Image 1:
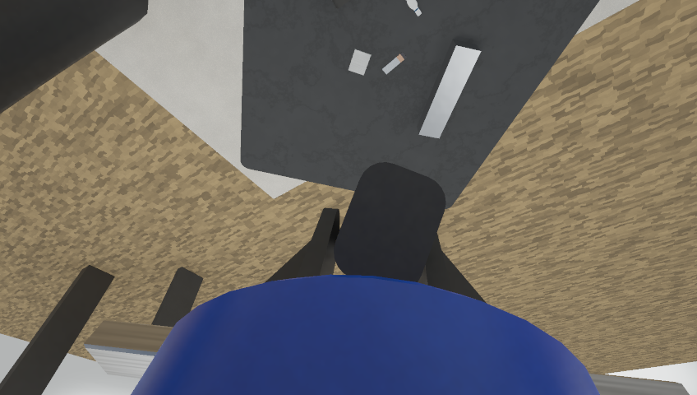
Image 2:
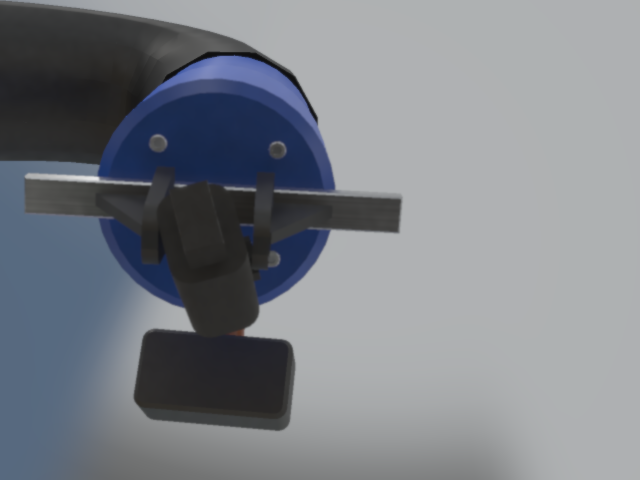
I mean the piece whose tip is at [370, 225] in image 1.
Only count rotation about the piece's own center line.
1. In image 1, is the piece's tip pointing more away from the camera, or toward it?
Away

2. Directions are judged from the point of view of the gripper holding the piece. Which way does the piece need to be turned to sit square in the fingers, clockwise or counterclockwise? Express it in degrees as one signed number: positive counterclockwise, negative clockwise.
17
